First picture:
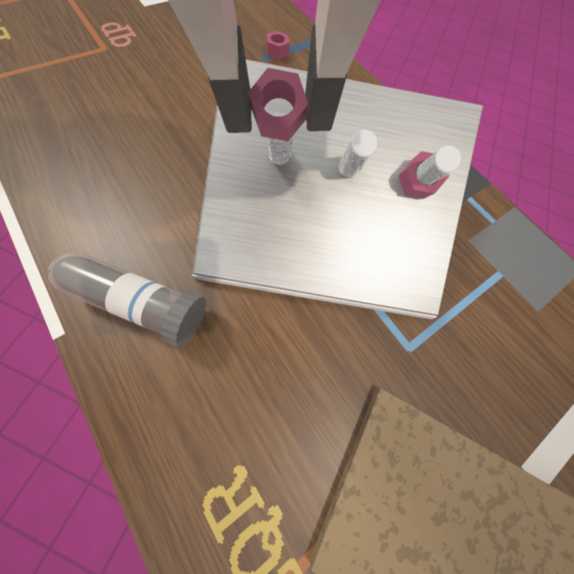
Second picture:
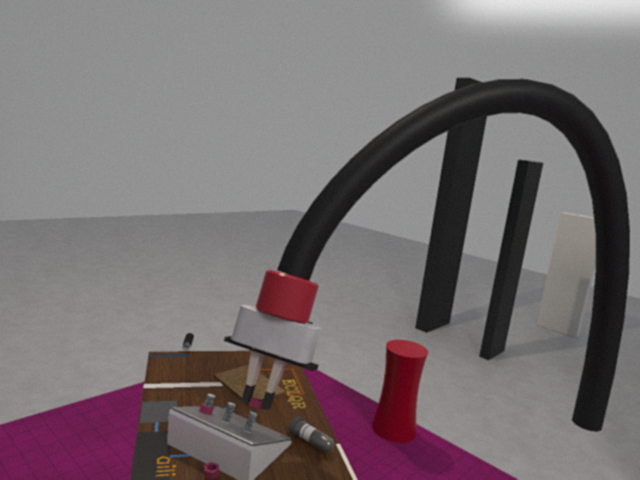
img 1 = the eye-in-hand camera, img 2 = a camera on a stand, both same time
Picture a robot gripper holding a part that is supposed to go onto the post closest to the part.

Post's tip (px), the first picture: (279, 127)
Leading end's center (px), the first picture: (278, 114)
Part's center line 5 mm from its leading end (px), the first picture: (278, 105)
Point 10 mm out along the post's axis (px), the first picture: (278, 109)
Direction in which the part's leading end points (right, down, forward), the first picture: [-0.01, -0.07, 1.00]
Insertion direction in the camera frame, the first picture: [-0.01, -0.07, 1.00]
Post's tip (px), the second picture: (253, 412)
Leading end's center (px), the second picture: (255, 406)
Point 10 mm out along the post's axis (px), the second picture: (255, 404)
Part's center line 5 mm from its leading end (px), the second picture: (256, 402)
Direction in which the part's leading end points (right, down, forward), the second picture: [-0.30, 0.94, -0.17]
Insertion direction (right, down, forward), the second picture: [-0.30, 0.94, -0.17]
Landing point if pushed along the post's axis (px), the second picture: (253, 412)
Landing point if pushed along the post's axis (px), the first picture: (279, 127)
